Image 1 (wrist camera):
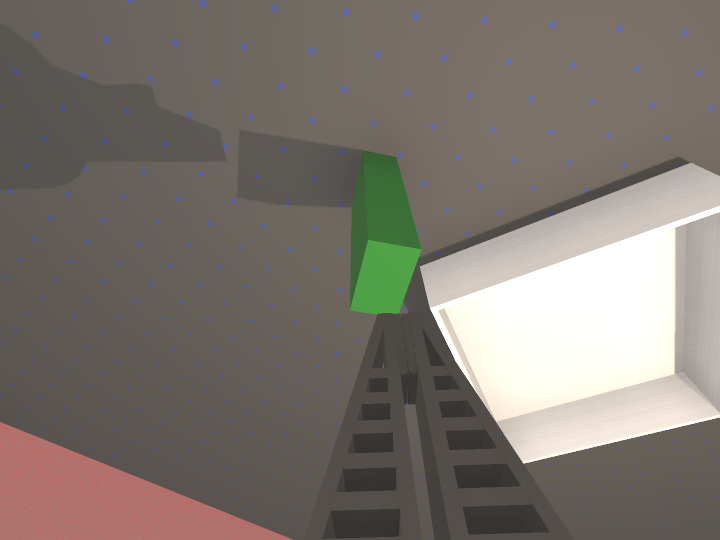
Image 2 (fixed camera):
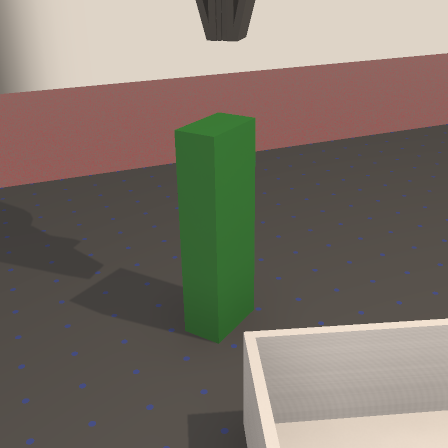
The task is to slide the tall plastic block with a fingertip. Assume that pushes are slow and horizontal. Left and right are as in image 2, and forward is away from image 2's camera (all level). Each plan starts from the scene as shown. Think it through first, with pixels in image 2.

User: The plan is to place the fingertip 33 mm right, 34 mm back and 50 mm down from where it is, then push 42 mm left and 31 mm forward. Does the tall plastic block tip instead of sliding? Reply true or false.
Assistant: Center of mass: (218, 229)
Path: (306, 173) to (208, 151)
The push is 94 mm up, and the edge of the base is 11 mm past the center of mass.
Tipping takes table friction over about 0.1, and most tables have more.
Answer: true

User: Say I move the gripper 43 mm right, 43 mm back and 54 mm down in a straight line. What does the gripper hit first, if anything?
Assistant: Path of the gripper's tip: (226, 38) to (332, 187)
Height above the table: 144 mm to 91 mm
Nothing is in the way.
Answer: Nothing

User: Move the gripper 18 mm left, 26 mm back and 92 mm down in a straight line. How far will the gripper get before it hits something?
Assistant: Path of the gripper's tip: (226, 38) to (190, 252)
Height above the table: 144 mm to 52 mm
After 39 mm, a finger hits the tall plastic block at (220, 123).
Answer: About 39 mm
